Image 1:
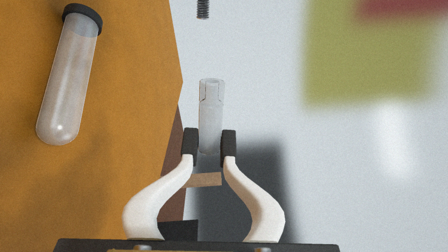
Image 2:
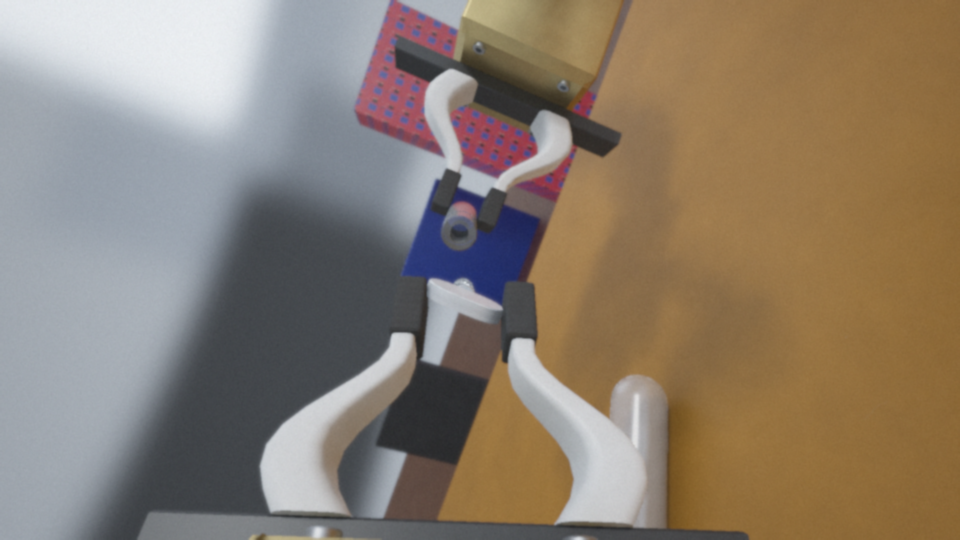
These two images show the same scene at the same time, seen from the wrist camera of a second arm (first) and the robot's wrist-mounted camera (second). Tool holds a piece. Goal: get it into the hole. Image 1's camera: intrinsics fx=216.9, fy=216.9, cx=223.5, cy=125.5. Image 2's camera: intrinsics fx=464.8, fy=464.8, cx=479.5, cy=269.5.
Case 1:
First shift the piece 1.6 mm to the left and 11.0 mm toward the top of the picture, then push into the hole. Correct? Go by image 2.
No. Tilt the piece's rear end 3 degrees to the left and 8 degrees toward the bottom of the picture, pivoting on its tip. Then make that move, and guide it straight in.
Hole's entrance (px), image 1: (212, 81)
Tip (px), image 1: (202, 18)
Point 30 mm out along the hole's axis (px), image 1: (215, 8)
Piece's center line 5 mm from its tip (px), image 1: (203, 5)
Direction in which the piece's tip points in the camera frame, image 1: [-0.08, 0.81, 0.58]
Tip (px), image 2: (462, 288)
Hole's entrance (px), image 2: (459, 233)
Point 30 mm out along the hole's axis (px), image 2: (455, 254)
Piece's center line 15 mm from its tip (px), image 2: (464, 298)
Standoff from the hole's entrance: 25.8 mm
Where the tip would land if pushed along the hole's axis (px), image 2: (464, 265)
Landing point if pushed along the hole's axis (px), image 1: (201, 75)
